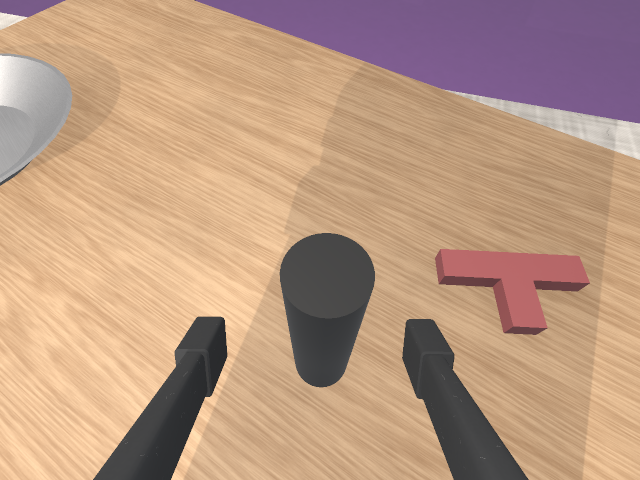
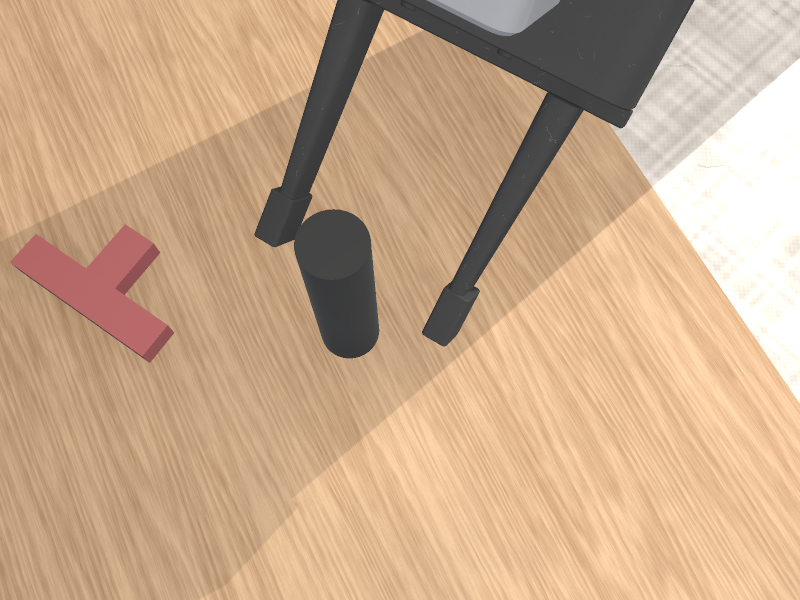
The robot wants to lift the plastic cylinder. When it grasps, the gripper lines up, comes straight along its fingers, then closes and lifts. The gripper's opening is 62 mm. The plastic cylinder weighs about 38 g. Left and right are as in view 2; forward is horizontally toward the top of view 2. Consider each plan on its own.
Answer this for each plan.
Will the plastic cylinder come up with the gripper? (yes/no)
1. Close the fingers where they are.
yes
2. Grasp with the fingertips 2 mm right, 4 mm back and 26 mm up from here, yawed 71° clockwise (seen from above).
yes
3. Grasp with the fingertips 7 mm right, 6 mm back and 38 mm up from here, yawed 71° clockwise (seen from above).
no
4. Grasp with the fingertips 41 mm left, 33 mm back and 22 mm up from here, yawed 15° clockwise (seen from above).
no
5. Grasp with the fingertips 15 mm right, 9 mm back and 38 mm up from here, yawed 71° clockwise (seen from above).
no
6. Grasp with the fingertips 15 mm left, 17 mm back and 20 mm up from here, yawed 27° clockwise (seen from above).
yes
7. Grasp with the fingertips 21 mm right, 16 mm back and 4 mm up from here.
no
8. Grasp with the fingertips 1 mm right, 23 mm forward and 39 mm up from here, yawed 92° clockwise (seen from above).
no
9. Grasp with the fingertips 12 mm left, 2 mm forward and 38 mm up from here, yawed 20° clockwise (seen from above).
yes
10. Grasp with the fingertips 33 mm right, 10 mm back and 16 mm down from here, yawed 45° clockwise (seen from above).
no
